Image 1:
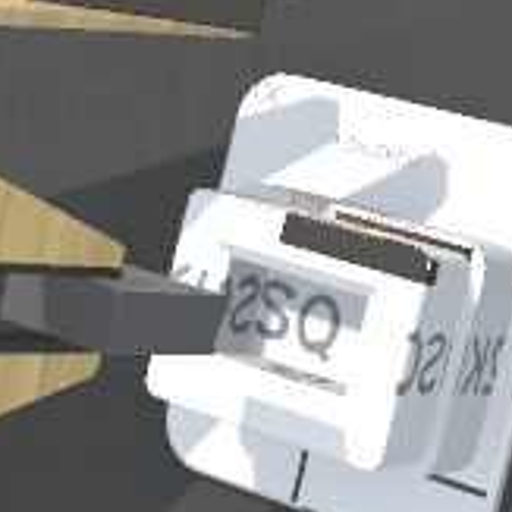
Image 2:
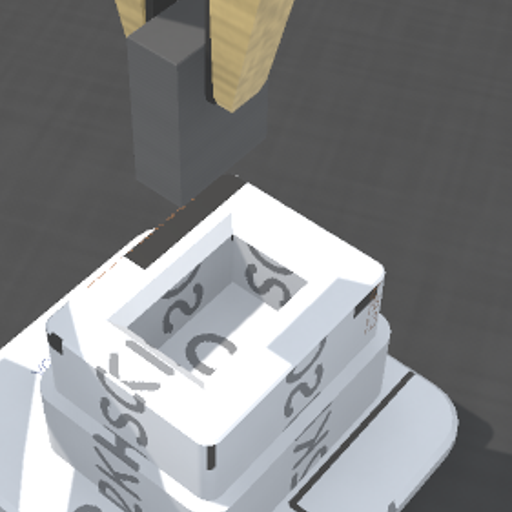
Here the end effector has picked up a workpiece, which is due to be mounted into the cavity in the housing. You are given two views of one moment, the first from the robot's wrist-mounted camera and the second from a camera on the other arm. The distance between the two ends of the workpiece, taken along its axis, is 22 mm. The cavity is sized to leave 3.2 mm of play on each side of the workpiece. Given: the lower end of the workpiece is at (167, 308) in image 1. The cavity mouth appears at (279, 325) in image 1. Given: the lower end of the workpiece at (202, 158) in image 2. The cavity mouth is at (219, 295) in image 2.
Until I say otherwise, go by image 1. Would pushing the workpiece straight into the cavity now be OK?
Yes. It's lined up and straight, so guide it straight in.
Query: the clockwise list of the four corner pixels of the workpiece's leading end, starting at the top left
(123, 263), (227, 295), (213, 354), (111, 319)
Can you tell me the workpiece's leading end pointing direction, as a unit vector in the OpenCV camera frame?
[0.37, 0.00, 0.93]
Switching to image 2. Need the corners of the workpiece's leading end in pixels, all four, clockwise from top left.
(136, 180), (221, 112), (266, 138), (181, 209)
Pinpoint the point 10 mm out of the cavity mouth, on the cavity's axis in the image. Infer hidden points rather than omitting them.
(219, 246)
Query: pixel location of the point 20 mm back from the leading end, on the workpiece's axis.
(200, 26)
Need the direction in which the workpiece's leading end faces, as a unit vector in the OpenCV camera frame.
[-0.03, 0.68, 0.74]
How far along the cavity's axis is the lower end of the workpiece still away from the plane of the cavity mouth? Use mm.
25.5 mm
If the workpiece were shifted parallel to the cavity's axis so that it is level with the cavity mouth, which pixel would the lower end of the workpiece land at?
(204, 295)
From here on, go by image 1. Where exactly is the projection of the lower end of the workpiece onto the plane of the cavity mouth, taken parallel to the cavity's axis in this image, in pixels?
(275, 311)
